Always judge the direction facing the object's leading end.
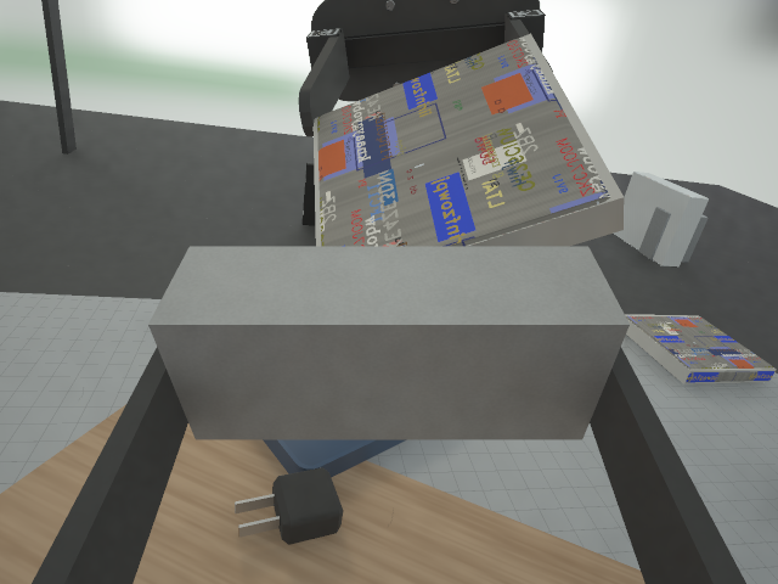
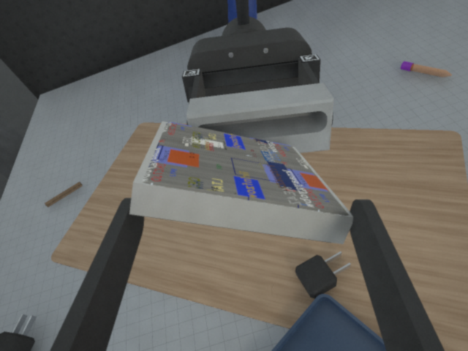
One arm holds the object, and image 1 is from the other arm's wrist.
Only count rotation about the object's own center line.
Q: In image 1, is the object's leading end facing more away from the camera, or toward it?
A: toward
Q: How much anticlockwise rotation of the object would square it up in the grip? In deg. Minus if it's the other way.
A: -14
